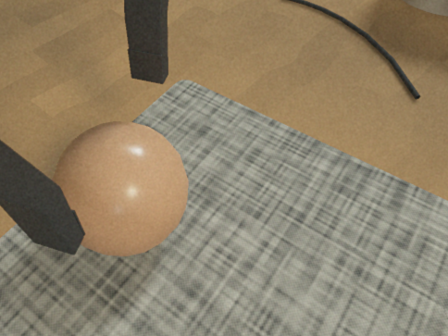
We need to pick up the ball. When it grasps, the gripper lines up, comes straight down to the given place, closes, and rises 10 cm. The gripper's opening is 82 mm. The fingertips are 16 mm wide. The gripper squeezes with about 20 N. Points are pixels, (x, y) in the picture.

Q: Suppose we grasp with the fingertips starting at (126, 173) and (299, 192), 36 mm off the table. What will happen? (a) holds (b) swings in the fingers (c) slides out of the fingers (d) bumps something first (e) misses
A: d
